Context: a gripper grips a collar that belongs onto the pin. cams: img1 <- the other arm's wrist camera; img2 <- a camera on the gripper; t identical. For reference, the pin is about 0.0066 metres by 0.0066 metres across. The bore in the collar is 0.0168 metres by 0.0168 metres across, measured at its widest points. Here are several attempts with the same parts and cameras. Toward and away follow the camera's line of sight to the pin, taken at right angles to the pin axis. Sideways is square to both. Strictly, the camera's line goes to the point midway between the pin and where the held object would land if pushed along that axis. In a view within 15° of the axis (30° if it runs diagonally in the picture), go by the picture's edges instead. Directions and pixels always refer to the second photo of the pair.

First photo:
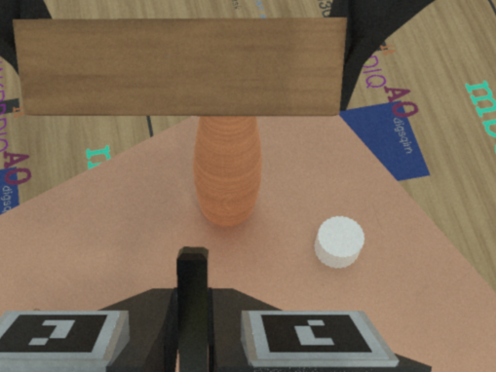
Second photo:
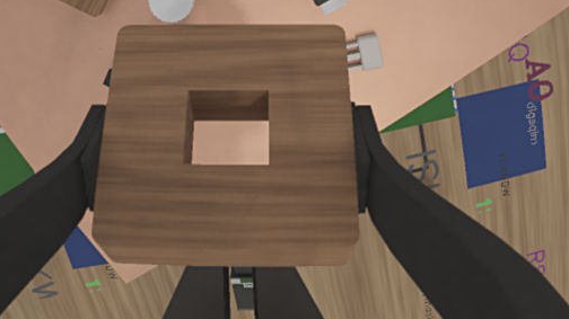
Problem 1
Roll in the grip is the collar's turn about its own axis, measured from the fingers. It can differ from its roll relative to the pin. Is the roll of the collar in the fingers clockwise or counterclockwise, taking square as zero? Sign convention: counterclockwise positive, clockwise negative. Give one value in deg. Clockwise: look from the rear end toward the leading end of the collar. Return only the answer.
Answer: 0
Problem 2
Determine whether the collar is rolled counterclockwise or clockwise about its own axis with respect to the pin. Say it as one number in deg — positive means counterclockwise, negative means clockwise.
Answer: 0

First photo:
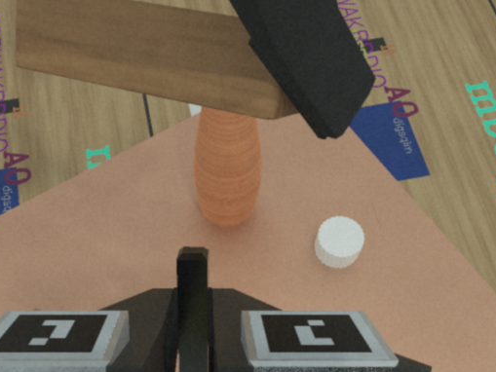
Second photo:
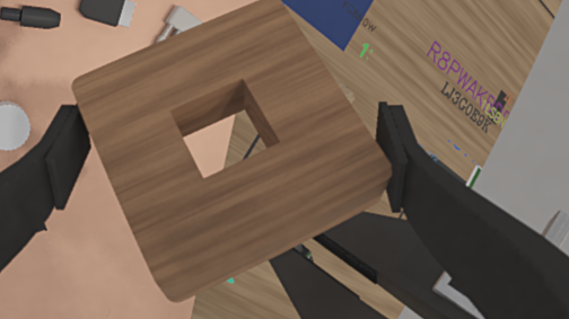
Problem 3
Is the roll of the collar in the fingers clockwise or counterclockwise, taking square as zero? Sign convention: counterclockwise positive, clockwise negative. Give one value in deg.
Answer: 28
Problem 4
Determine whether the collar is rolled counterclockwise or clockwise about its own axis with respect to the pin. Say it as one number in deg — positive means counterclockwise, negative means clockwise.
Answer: -20

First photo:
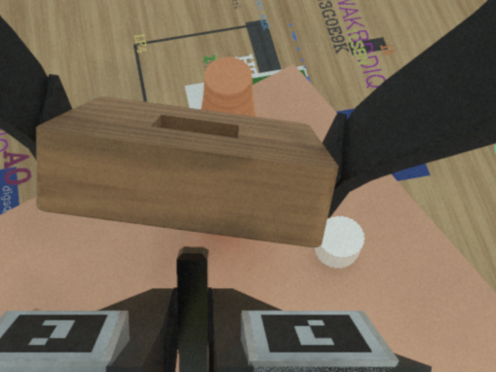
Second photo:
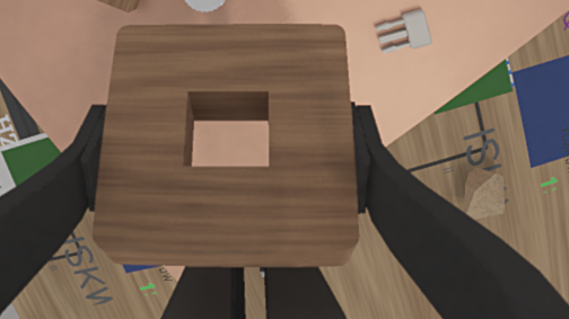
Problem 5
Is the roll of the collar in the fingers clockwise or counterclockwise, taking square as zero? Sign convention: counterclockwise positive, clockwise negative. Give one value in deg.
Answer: 0
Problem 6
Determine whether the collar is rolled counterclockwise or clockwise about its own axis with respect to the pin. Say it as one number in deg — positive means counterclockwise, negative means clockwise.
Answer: 0
